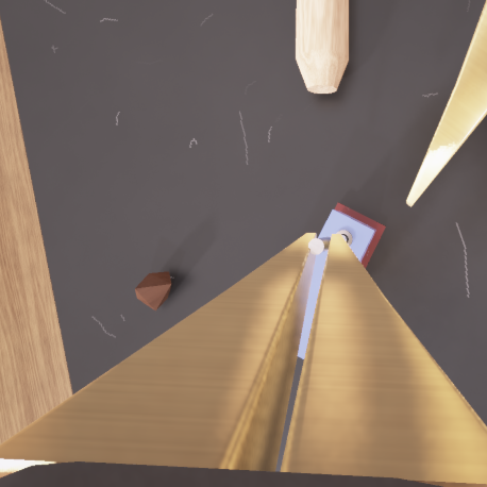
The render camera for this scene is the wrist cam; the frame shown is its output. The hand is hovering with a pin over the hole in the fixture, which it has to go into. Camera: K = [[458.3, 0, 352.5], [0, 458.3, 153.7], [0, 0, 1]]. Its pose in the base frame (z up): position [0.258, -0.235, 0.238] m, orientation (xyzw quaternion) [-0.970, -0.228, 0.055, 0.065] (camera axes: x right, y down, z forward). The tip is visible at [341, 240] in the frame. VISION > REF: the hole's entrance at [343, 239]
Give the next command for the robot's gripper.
It's lined up and straight, so guide it straight in.
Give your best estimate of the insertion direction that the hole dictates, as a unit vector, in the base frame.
[0.00, 0.00, -1.00]
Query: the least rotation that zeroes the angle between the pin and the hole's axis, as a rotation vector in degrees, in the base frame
[0, 0, 0]
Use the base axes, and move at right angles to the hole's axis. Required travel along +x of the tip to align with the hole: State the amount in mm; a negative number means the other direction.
-0.1
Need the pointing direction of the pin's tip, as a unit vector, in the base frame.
[0.00, -0.01, -1.00]
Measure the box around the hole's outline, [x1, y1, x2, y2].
[338, 233, 348, 244]
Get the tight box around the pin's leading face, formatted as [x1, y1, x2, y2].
[336, 234, 346, 245]
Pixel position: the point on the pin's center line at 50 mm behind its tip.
[324, 244]
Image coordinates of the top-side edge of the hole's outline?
[343, 233]
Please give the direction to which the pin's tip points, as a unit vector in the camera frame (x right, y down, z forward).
[0.08, 0.16, 0.98]
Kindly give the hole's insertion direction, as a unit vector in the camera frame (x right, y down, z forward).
[0.08, 0.15, 0.99]
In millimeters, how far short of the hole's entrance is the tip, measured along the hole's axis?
Unclear when looking along the axis: probably 3 to 24 mm. A look from the side would settle it.
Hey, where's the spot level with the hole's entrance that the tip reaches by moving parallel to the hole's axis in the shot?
[343, 239]
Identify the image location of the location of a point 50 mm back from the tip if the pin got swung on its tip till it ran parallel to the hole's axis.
[324, 245]
